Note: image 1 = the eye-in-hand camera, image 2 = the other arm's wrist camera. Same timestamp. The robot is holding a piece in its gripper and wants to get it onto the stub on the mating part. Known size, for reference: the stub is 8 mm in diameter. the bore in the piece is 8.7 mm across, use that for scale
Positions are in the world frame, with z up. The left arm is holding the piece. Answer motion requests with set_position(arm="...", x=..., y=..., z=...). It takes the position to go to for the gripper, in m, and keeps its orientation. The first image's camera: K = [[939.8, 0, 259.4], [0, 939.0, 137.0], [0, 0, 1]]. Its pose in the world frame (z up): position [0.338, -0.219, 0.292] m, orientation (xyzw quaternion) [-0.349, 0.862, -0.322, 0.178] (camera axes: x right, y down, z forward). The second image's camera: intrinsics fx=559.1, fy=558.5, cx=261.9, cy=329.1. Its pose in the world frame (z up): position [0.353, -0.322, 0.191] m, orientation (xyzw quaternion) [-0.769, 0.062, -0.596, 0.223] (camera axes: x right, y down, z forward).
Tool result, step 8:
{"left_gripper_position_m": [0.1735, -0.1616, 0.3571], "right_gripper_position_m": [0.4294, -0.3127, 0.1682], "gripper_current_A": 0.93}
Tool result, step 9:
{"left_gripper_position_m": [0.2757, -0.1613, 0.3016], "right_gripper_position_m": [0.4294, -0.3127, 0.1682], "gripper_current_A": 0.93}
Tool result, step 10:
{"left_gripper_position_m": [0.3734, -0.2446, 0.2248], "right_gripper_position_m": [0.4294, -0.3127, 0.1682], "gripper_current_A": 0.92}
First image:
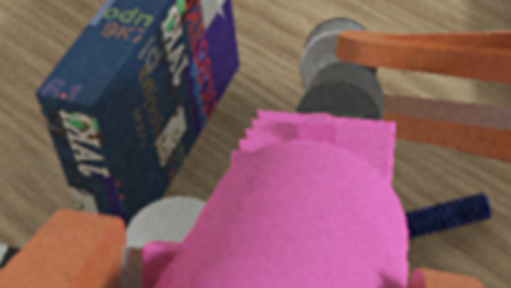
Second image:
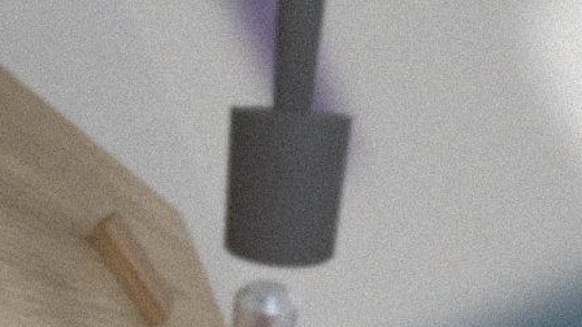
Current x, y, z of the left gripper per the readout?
[0.3734, -0.2446, 0.2248]
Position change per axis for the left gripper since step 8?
[0.1999, -0.0830, -0.1323]
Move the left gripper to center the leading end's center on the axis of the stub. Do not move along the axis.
set_position(arm="left", x=0.3743, y=-0.2435, z=0.2245)
